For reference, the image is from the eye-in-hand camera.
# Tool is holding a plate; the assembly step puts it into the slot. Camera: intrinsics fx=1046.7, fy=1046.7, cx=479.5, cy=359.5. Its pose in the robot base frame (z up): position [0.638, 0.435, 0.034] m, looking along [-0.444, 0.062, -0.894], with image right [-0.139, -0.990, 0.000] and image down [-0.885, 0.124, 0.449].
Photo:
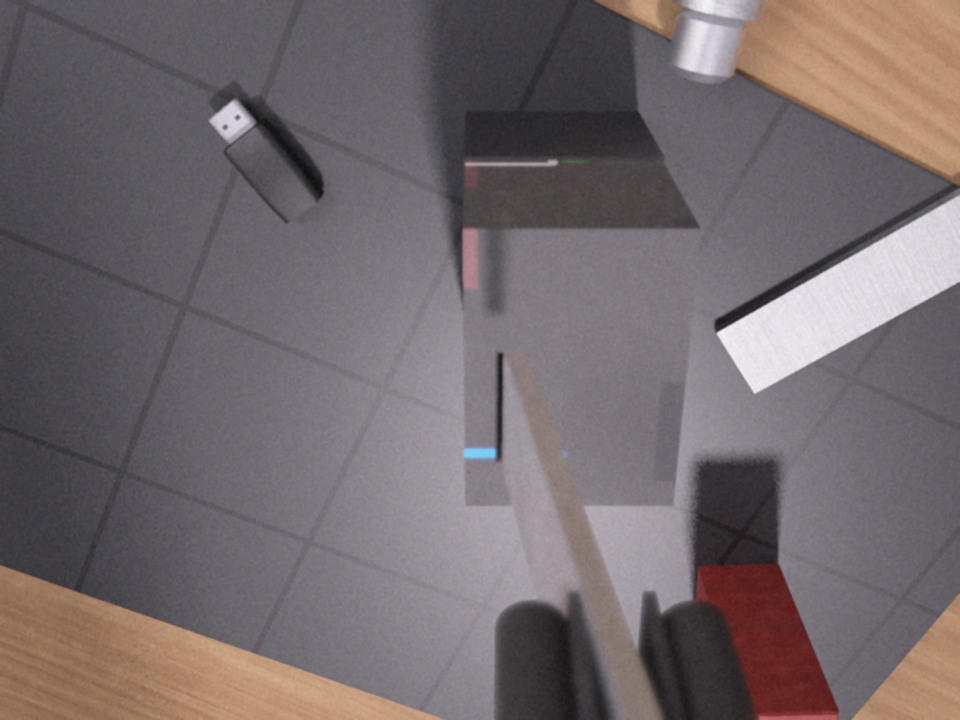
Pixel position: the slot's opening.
(509, 408)
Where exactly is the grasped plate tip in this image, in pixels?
(513, 410)
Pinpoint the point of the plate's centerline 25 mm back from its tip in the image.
(543, 506)
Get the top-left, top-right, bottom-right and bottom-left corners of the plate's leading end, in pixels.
(503, 350), (525, 348), (522, 466), (502, 468)
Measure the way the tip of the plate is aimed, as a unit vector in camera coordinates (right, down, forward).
[-0.12, -0.45, 0.89]
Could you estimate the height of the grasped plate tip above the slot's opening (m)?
0.0218 m
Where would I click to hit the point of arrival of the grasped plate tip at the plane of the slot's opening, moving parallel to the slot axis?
(509, 345)
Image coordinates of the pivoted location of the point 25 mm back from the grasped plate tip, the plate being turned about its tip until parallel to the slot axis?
(519, 507)
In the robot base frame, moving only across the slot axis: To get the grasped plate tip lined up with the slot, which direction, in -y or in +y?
+y
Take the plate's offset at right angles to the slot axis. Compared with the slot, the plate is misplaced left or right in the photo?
Right
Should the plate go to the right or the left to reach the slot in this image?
The left
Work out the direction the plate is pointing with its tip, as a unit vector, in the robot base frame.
[0.02, 0.12, -0.99]
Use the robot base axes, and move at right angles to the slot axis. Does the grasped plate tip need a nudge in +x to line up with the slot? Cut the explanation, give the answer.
no
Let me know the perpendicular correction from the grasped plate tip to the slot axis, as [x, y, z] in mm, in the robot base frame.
[-11.8, 1.6, 0.0]
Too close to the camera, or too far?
Too close.
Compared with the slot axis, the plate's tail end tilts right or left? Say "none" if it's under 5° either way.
right
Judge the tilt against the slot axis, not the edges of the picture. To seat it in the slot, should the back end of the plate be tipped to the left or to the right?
left
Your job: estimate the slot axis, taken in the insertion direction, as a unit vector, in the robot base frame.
[0.00, 0.00, -1.00]
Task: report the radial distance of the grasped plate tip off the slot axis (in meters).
0.0119 m
